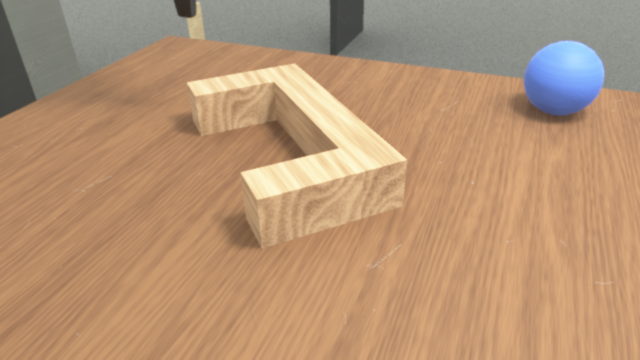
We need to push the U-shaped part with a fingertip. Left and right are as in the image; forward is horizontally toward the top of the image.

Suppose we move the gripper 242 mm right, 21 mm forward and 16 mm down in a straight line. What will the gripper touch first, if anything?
Nothing
